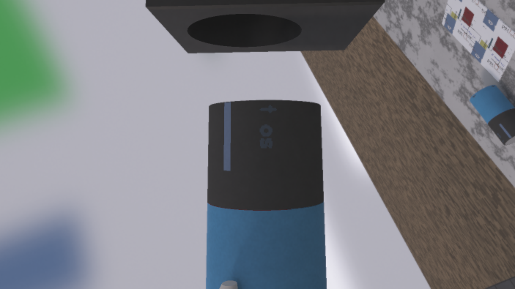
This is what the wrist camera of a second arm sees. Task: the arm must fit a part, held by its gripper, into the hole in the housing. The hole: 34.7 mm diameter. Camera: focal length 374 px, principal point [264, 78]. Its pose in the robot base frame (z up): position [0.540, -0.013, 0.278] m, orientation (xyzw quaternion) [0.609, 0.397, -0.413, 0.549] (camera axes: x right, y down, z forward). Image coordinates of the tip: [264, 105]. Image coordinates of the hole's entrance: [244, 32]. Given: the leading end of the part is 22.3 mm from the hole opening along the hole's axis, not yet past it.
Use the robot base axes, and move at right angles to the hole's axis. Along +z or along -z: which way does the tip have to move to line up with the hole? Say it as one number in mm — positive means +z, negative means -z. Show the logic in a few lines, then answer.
Move right ≈ -5.7 mm, along [0.33, 0.01, -0.94]
Move farther from the camera ≈ -0.5 mm, along [0.08, -1.00, 0.02]
z: -5.7 × -0.94 + -0.5 × 0.02 = 5.3 mm
Final answer: 5.3
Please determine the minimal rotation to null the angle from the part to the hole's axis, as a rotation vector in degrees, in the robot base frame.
[0, 1, 0]
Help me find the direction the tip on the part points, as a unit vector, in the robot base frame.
[-0.94, -0.09, -0.34]
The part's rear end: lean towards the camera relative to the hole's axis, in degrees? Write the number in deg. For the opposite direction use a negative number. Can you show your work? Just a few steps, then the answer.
Tip at [264, 105]
30 mm back along its center line: [265, 210]
If it were straight, that would be at [266, 210]
The difference has a component of 0.0 px farther from the camera
At about 0.64 px/mm, that's 0.0 / 0.64 = 0.0 mm
Its rear end leans asin(0.0 / 30) = 0° that way
Final answer: 0
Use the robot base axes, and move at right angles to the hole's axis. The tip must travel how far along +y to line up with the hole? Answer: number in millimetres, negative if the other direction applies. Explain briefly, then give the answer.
Move right ≈ -5.7 mm, along [0.33, 0.01, -0.94]
Move farther from the camera ≈ -0.5 mm, along [0.08, -1.00, 0.02]
y: -5.7 × 0.01 + -0.5 × -1.0 = 0.4 mm
Final answer: 0.4
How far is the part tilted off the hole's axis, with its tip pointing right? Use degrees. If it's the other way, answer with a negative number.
1
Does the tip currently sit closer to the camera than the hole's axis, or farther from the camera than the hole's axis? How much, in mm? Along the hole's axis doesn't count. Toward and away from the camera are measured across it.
Farther, 0.5 mm
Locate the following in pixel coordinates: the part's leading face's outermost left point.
[209, 105]
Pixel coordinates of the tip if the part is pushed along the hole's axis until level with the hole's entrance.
[263, 33]
